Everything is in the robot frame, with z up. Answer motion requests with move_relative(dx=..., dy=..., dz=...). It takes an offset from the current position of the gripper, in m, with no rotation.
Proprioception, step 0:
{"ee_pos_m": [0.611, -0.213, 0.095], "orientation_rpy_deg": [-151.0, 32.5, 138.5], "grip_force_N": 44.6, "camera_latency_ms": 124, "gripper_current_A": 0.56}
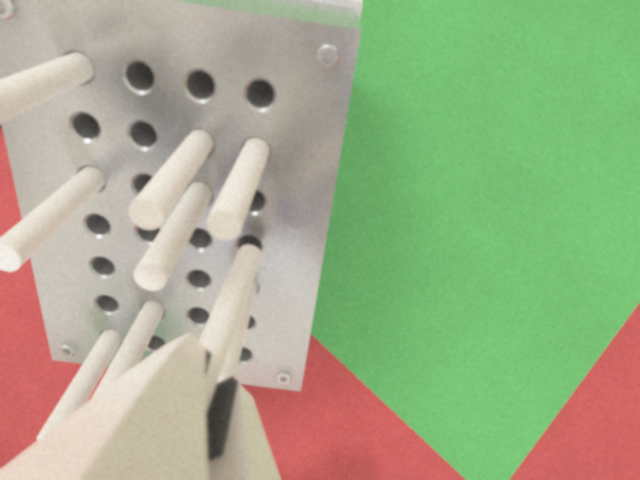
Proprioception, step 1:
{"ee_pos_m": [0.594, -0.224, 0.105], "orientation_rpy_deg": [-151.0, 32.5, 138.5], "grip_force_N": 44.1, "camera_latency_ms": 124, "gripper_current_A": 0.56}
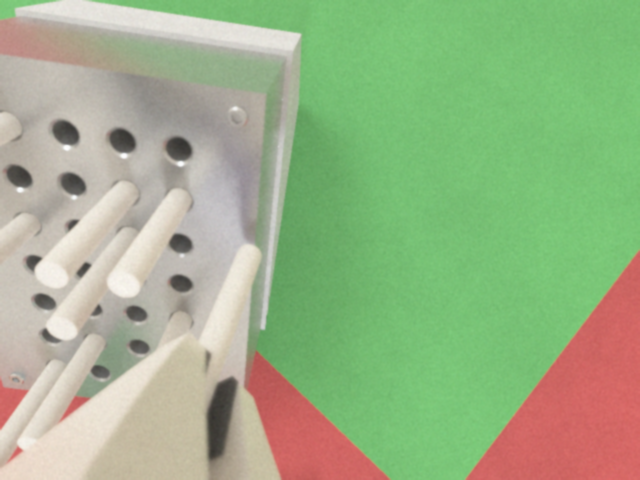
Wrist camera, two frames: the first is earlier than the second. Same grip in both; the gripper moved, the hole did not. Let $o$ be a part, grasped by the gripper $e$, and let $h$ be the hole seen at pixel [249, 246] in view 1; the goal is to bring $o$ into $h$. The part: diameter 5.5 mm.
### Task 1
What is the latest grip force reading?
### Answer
44.1 N
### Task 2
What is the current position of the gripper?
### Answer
[0.594, -0.224, 0.105]
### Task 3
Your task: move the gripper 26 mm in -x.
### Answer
move_relative(dx=-0.026, dy=0.000, dz=0.000)
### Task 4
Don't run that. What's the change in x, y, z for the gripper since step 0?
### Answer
[-0.017, -0.011, 0.010]
